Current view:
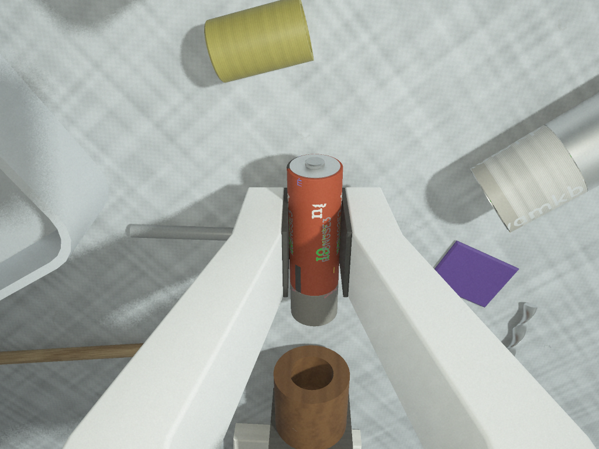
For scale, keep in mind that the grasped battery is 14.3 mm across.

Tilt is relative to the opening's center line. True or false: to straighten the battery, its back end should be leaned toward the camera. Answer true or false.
false
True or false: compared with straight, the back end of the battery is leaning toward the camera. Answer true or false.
true
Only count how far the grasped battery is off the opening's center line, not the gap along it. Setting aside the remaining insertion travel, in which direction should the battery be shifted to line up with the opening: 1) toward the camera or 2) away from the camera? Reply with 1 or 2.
2
